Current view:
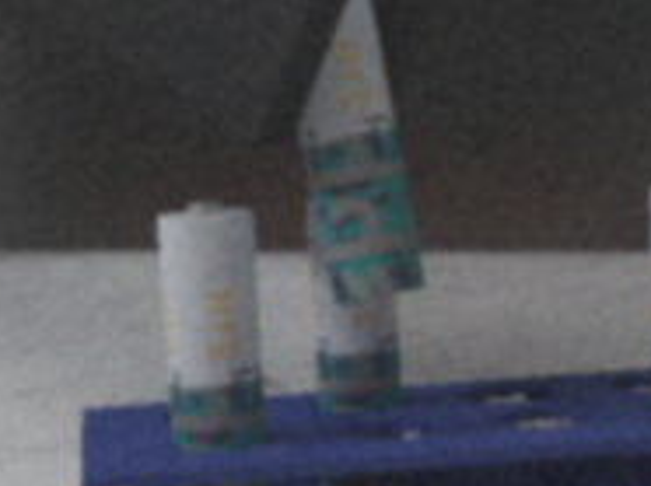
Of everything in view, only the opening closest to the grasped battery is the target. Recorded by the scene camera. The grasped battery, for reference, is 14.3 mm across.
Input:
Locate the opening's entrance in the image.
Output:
(384, 429)
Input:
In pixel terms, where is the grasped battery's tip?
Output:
(380, 297)
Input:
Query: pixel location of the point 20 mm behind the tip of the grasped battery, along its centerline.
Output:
(355, 169)
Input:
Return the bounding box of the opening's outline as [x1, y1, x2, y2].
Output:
[334, 420, 434, 438]
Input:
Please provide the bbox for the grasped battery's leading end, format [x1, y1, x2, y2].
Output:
[334, 288, 426, 306]
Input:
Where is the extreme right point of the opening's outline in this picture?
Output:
(434, 426)
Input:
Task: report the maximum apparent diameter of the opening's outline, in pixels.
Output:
101
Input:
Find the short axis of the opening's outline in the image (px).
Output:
18
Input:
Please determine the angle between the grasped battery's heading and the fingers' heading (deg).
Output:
50
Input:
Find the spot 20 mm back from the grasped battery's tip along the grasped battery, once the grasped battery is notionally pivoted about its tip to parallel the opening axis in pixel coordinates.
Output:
(374, 166)
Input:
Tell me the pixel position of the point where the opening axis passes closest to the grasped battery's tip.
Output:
(378, 297)
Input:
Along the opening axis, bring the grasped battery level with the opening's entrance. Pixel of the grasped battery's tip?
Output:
(386, 430)
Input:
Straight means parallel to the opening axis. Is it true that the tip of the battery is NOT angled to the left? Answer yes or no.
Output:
yes
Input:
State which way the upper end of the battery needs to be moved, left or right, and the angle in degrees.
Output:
Right, 8 degrees
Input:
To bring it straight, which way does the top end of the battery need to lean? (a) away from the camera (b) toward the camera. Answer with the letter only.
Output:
b
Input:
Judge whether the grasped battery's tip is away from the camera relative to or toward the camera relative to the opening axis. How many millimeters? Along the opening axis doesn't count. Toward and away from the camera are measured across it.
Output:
Can't tell exactly from this view: probably between 4.0 mm toward and 9.0 mm away. A closer look or another angle would help.
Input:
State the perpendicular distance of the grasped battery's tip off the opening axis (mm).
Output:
1.2
